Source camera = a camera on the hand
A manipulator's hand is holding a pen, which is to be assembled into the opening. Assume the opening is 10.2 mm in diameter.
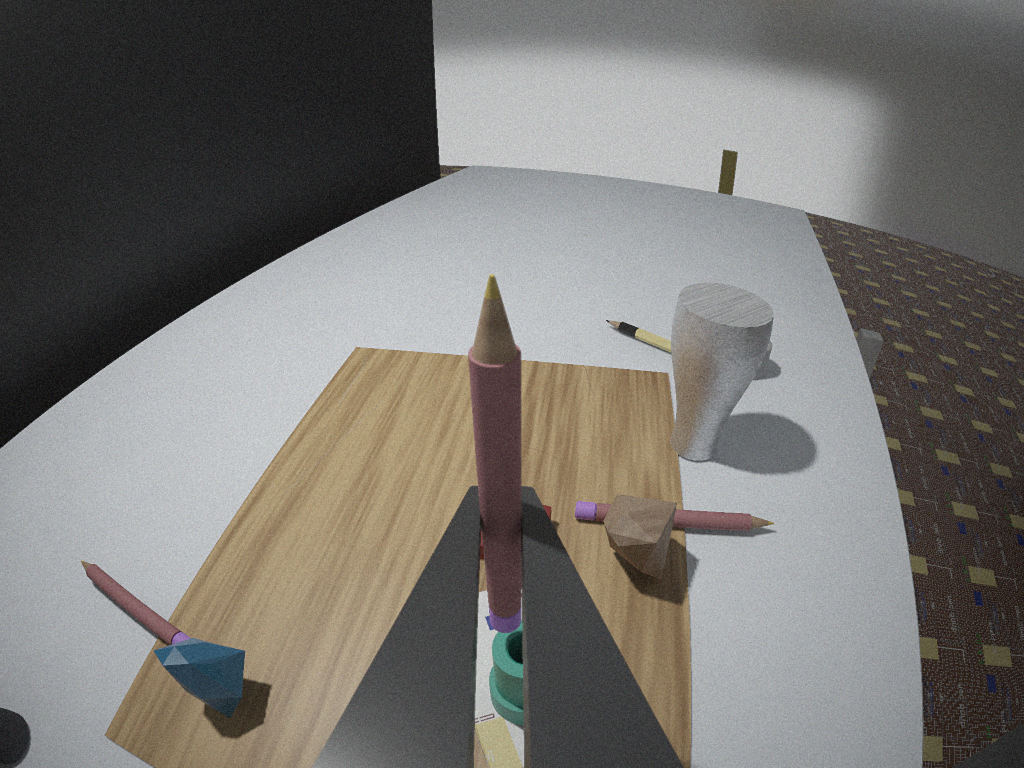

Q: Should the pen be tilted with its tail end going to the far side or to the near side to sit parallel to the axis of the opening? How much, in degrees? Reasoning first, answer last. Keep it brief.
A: Bottom at [505, 621]
50 mm back along its center line: [500, 503]
If it were straight, that would be at [500, 503]
The difference has a component of 0.0 px to the near side
At about 3.62 px/mm, that's 0.0 / 3.62 = 0.0 mm
Its tail end leans asin(0.0 / 50) = 0° that way
=> 0°
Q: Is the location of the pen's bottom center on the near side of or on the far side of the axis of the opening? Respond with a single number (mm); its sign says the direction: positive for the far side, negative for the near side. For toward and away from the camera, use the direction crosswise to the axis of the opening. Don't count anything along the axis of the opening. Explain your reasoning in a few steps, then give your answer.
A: Bottom at [505, 621], opening at [525, 647]
Gap along the axis ≈ 9.2 mm
Pushed straight in, it lands at [506, 636]
Its miss has a component of 12.0 px to the far side
Scale that way ≈ 3.0 px/mm
Offset = 12.0 / 3.0 = 4.0 mm
=> 4.0
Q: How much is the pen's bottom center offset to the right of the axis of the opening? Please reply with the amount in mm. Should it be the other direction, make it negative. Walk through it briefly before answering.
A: Bottom at [505, 621], opening at [525, 647]
Gap along the axis ≈ 9.2 mm
Pushed straight in, it lands at [506, 636]
Its miss has a component of 19.0 px left
Scale that way ≈ 3.5 px/mm
Offset = 19.0 / 3.5 = 5.4 mm
=> -5.4
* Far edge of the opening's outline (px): [525, 632]
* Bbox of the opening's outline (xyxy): [507, 632, 543, 663]
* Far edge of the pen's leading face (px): [505, 611]
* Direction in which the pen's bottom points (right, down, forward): [0.01, 0.82, 0.58]
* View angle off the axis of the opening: 26°
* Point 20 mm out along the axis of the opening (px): [526, 614]
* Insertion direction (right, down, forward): [0.01, 0.82, 0.58]
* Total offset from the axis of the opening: 6.7 mm
